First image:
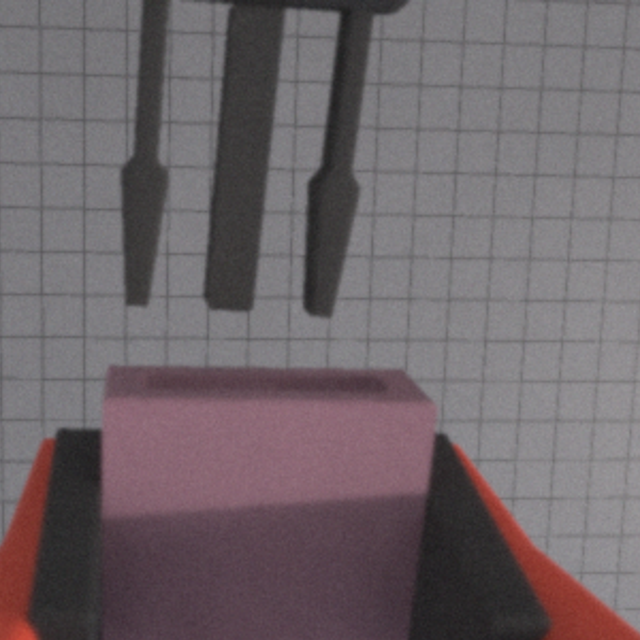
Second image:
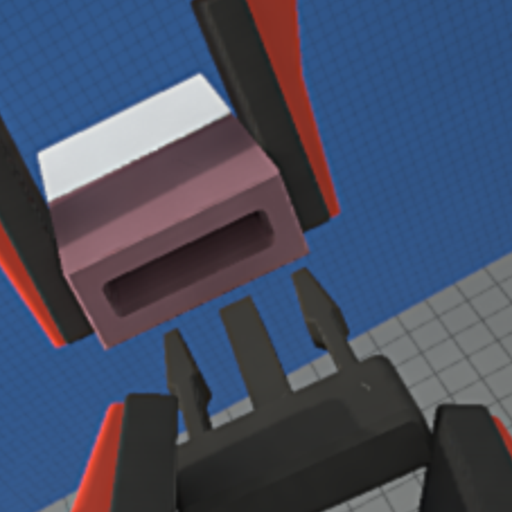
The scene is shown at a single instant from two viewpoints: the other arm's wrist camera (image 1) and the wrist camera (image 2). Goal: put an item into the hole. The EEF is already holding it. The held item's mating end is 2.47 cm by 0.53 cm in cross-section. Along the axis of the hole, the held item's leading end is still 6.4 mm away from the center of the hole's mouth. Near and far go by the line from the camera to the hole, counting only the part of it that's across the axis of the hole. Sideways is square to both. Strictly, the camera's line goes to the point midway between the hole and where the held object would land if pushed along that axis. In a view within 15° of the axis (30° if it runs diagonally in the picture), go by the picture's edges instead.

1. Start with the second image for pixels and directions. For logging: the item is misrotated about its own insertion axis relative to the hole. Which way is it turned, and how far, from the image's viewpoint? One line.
counterclockwise 1.5 degrees
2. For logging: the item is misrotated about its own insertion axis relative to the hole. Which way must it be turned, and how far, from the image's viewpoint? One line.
clockwise 1.5 degrees
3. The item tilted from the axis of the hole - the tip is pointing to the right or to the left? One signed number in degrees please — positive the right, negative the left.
2.9
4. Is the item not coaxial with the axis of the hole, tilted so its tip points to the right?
Yes
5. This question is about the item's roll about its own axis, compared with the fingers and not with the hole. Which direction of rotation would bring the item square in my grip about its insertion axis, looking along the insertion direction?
Clockwise
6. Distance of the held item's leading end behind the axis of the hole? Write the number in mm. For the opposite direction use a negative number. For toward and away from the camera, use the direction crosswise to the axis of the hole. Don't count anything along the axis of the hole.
8
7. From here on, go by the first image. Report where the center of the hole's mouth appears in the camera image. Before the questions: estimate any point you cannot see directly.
(263,382)
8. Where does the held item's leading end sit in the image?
(227,306)
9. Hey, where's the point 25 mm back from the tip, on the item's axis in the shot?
(251,56)
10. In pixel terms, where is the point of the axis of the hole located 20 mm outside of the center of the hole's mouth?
(275,182)
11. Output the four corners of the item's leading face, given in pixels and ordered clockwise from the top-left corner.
(124,296), (323,307), (333,318), (125,305)
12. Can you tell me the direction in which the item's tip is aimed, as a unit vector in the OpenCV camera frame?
[-0.07, 0.92, 0.39]
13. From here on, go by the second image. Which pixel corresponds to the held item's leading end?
(240,315)
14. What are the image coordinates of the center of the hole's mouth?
(189,264)
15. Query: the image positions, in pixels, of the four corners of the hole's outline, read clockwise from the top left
(99,285), (263,206), (278,243), (118,319)
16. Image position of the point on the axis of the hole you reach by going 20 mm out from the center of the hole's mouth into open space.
(217,323)
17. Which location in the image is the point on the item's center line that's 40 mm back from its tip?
(301,471)
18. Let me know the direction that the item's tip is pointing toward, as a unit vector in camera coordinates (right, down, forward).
[-0.14, -0.56, 0.82]
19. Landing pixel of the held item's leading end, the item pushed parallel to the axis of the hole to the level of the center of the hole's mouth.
(231,297)
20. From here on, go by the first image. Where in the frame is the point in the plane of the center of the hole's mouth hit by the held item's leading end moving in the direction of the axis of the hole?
(224,364)
